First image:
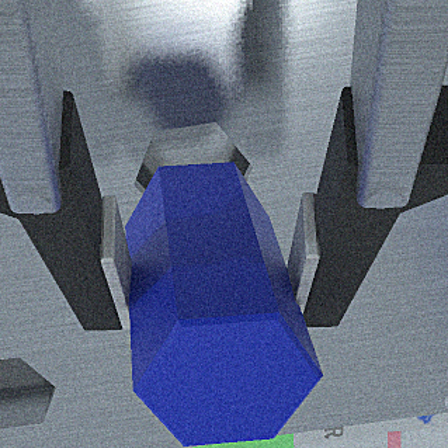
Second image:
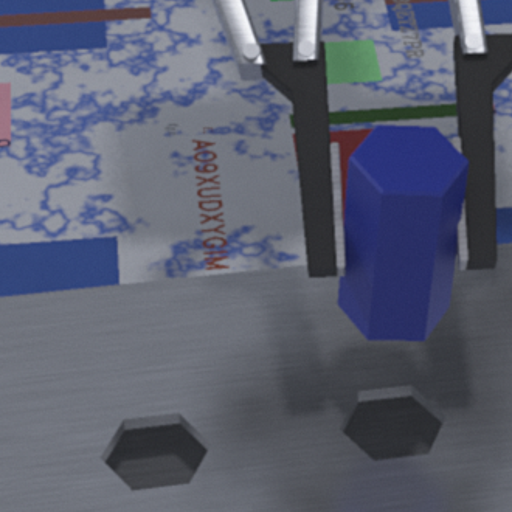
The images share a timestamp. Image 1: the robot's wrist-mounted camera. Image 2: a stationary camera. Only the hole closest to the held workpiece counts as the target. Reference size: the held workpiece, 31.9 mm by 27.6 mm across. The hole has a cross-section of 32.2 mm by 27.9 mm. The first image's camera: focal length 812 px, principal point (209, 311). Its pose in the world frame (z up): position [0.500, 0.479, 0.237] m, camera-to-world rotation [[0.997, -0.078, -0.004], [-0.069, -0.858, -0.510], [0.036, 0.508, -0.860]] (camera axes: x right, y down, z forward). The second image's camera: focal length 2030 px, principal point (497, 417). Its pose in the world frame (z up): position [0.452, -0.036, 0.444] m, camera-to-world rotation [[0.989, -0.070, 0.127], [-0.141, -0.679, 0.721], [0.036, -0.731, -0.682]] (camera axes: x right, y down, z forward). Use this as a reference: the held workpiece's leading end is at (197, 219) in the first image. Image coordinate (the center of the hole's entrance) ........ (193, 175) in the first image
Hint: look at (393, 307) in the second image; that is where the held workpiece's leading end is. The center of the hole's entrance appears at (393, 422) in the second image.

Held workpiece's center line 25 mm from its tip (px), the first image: (209, 282)
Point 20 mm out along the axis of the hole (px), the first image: (195, 211)
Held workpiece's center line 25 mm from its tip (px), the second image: (400, 243)
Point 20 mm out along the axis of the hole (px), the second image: (394, 375)
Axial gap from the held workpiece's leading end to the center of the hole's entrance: 39 mm
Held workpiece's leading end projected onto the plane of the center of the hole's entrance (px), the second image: (391, 402)
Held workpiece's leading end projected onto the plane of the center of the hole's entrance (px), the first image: (192, 146)

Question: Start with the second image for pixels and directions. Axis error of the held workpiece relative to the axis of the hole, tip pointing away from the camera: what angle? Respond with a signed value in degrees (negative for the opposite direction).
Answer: 0.5

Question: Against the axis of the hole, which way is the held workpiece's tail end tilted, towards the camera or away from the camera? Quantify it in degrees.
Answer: 0.5 deg towards

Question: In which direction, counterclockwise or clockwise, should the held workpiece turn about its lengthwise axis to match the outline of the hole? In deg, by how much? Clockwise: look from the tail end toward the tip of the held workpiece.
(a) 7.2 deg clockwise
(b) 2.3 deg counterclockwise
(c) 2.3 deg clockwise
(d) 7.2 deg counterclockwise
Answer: d

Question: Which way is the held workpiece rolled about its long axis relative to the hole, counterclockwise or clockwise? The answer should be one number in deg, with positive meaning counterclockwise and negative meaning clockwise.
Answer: -7.2

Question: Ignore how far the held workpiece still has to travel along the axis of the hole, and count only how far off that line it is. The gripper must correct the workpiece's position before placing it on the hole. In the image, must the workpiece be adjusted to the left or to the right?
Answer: To the right

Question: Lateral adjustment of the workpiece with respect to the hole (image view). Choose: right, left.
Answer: Right

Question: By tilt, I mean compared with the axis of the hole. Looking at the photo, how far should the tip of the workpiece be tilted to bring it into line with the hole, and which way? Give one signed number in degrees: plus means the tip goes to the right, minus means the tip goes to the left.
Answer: 3.4°

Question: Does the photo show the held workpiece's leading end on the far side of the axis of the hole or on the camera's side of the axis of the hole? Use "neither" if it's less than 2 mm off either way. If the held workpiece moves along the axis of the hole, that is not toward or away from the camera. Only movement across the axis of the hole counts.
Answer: Far side
